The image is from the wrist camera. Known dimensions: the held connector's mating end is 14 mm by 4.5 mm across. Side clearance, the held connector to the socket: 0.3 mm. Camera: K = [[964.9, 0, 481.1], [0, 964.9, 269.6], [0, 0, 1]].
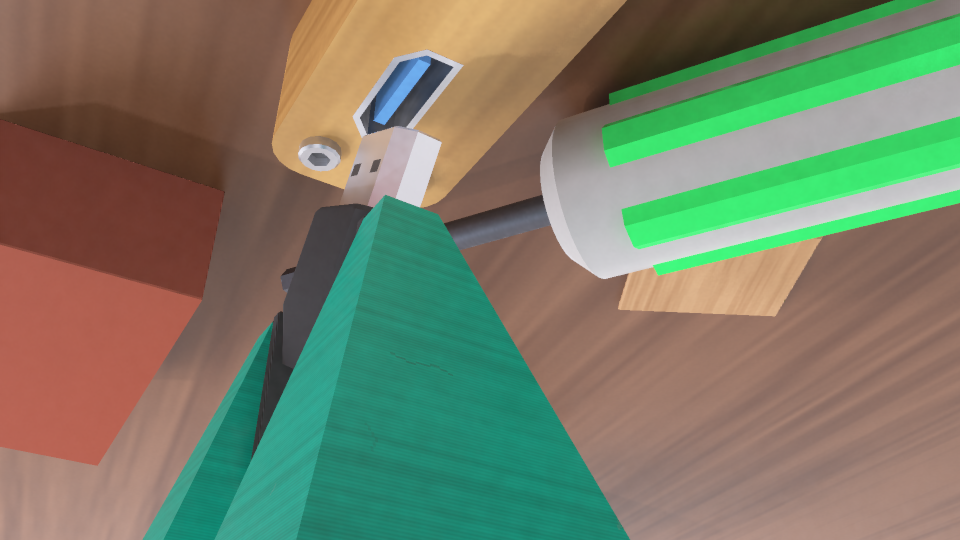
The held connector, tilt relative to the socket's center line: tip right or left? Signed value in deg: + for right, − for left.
13

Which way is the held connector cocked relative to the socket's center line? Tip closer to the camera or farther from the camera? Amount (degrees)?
27 deg closer

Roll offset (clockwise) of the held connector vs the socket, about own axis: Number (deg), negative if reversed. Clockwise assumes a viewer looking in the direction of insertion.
1
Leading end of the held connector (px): (397, 138)
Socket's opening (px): (400, 99)
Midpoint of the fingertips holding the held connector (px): (339, 276)
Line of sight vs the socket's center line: 48 deg
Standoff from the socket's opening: 5 mm
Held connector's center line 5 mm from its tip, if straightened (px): (394, 175)
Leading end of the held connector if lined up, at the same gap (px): (396, 137)
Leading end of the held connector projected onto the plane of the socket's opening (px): (401, 99)
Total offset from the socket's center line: 0 mm
